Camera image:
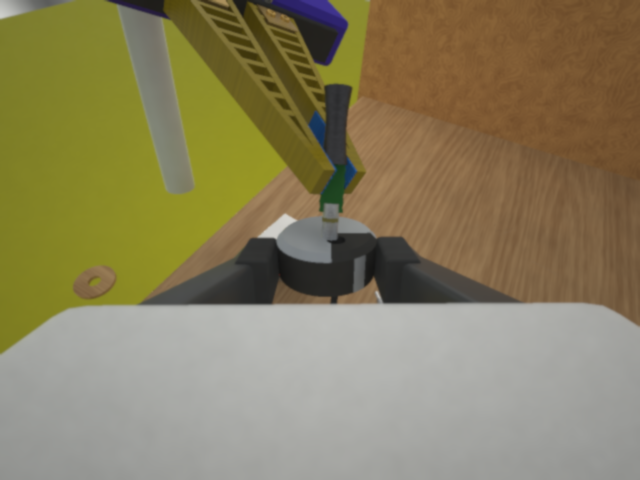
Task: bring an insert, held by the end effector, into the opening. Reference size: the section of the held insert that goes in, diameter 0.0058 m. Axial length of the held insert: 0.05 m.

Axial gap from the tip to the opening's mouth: 0.8 mm
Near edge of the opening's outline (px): [336, 243]
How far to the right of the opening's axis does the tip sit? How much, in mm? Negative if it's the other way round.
-2.5
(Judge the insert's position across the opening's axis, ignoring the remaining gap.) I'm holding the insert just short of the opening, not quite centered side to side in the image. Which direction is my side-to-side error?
Leftward.
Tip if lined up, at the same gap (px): [336, 237]
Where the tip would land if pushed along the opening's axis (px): [329, 240]
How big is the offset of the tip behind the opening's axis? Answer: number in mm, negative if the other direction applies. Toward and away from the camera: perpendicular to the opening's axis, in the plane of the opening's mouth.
-0.7
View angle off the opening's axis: 64°
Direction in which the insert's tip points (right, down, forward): [-0.05, 0.98, 0.21]
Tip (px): [329, 238]
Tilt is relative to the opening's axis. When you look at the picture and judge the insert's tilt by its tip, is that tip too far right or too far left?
The tip is too far left.
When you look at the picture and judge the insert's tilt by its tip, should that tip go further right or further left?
The tip should go further right.
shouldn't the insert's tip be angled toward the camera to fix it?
no
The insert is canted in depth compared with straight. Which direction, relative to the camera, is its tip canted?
Toward the camera
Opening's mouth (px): [336, 239]
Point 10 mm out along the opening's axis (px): [336, 213]
